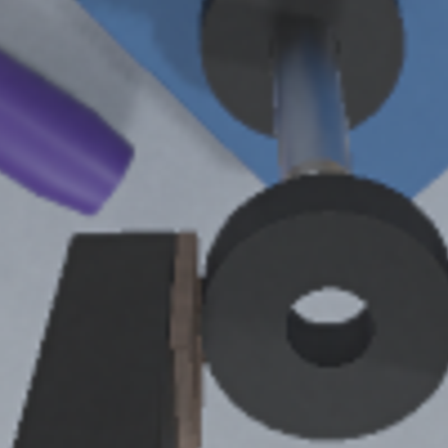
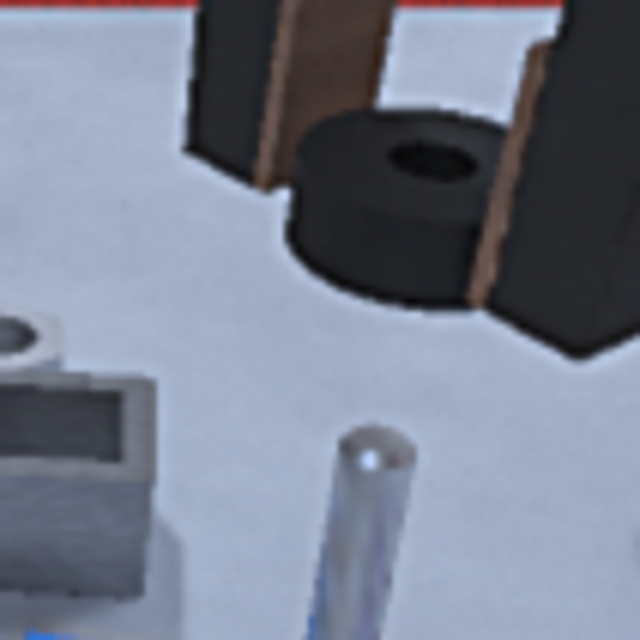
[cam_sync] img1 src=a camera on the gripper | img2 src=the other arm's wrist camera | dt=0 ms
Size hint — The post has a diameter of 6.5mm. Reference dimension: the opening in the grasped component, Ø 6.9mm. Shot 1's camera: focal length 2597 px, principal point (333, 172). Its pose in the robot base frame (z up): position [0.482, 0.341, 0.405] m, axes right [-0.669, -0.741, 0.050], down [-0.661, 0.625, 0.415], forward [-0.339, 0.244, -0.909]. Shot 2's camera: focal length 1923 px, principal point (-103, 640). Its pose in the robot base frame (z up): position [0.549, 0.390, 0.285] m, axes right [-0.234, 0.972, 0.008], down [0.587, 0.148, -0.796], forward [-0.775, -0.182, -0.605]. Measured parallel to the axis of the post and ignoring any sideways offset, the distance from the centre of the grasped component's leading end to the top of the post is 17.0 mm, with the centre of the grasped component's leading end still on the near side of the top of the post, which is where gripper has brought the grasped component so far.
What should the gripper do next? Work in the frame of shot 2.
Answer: It's lined up and straight, so slide it straight on.
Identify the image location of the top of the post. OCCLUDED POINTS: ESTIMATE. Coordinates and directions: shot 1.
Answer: (318, 196)
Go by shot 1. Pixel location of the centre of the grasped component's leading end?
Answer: (328, 285)
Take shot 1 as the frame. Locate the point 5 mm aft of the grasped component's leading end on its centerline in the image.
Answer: (329, 314)
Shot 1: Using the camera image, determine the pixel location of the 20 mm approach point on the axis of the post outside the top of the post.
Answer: (330, 303)
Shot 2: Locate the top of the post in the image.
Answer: (379, 439)
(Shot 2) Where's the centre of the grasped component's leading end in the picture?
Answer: (414, 250)
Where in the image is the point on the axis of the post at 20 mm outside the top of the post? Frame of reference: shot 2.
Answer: (421, 214)
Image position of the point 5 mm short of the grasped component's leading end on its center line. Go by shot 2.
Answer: (427, 190)
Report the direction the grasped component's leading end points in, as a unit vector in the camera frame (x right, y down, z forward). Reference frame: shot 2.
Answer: [-0.03, 0.78, 0.62]
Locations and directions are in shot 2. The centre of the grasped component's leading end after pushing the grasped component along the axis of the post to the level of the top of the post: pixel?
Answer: (379, 439)
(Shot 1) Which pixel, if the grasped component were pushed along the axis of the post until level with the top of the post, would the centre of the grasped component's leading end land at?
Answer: (318, 196)
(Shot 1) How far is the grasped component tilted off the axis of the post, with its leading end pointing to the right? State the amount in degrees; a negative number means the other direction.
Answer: 2
